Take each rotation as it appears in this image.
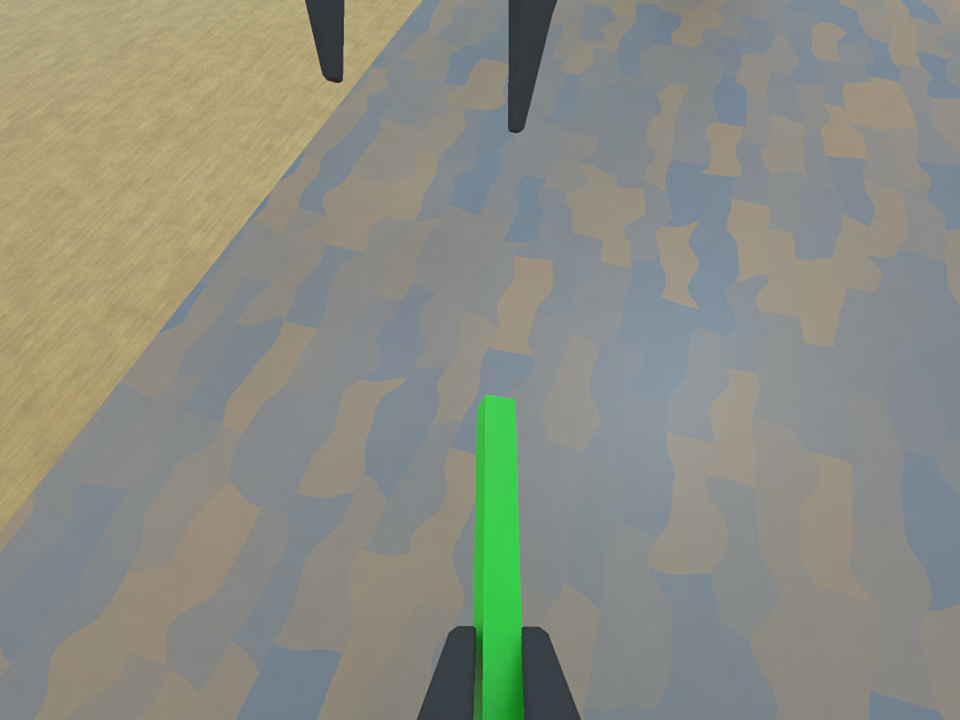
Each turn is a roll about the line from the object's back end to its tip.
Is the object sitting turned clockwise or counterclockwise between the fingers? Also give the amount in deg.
Clockwise, 17°
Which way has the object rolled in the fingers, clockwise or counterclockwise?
Clockwise
